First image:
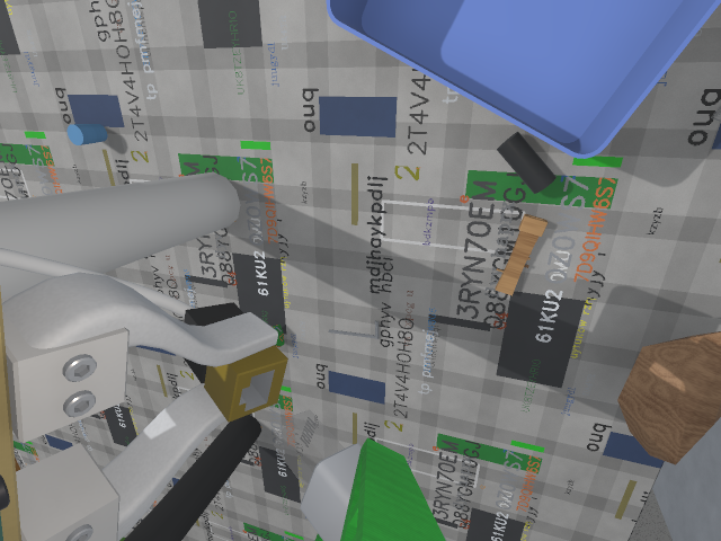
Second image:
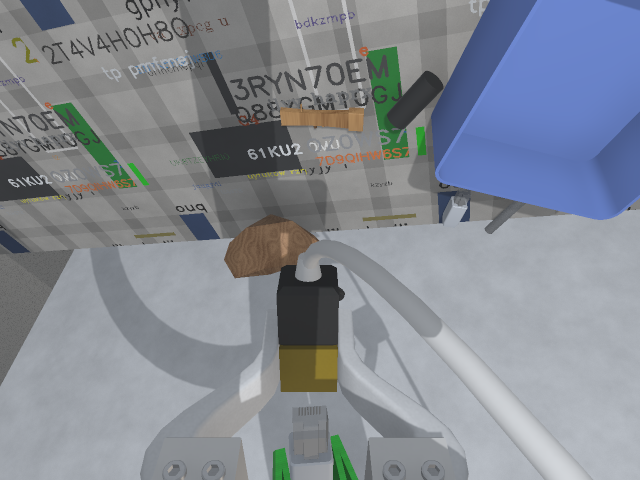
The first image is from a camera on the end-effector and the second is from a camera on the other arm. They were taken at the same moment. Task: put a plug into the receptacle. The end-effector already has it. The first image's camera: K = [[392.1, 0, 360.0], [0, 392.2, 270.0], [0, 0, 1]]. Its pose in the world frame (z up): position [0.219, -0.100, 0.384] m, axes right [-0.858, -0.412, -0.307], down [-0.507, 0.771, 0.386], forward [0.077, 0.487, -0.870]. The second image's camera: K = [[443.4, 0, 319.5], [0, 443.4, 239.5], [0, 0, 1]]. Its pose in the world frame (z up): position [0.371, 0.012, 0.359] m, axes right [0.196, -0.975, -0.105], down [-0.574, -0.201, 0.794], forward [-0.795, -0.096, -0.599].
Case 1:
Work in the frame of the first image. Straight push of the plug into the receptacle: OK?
Not yet. Turn the plug 5.1 degrees counterclockwise, as seen from its rear end. Then guide it straight in.
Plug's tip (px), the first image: (293,430)
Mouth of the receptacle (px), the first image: (259,390)
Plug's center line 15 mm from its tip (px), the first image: (329,473)
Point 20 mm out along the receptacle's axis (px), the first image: (300,439)
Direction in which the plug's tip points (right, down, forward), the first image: [-0.67, -0.45, 0.59]
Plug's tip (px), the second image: (310,413)
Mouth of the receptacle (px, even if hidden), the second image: (309,374)
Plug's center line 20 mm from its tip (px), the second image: (310,456)
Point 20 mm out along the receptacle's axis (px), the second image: (310,421)
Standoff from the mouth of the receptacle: 16.5 mm
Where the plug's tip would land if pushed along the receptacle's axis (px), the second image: (309,373)
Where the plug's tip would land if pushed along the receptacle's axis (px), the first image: (260,390)
